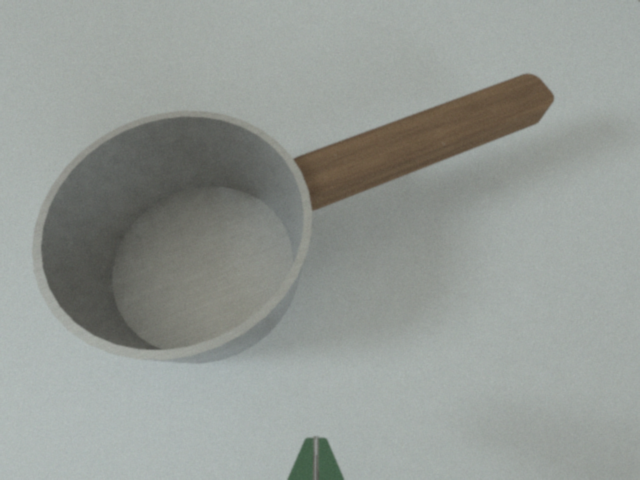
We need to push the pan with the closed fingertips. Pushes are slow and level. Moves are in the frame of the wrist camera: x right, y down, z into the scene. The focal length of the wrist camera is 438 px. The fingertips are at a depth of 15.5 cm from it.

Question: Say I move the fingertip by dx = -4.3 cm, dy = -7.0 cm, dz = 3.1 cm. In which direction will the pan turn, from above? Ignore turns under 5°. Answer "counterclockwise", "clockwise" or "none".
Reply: none

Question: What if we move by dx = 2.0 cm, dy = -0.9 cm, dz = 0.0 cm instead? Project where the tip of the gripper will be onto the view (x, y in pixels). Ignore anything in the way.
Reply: (371, 419)

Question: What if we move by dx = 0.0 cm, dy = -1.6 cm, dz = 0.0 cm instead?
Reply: (316, 398)
